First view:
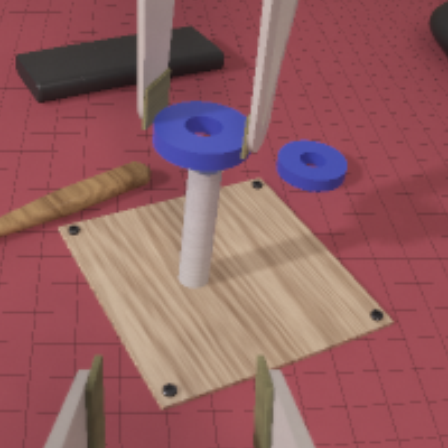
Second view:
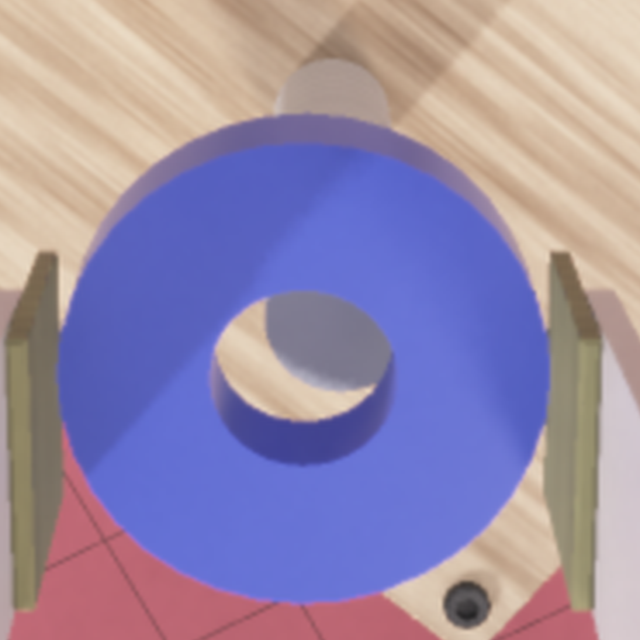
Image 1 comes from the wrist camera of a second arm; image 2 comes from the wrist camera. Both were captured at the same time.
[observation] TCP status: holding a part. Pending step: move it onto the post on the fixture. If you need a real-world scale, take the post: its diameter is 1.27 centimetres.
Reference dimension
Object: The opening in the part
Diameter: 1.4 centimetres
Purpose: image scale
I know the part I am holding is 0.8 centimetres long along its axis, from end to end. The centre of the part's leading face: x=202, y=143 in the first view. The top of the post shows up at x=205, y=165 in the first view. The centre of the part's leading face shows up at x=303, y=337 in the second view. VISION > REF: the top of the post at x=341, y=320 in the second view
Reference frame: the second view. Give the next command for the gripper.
Move the part 3.1 mm right and 2.0 mm away from the camera. Then guide it straight on.
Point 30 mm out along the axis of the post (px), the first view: x=213, y=95
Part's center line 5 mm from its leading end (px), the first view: x=203, y=132
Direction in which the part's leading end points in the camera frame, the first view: [-0.07, 0.77, 0.63]
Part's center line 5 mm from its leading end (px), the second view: x=303, y=364
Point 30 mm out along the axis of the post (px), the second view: x=350, y=500
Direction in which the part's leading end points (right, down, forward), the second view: [0.00, -0.20, 0.98]
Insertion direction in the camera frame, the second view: [0.00, -0.20, 0.98]
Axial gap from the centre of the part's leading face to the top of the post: 7.7 mm
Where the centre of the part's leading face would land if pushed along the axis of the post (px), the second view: x=303, y=298
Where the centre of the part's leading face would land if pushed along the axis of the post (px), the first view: x=200, y=160
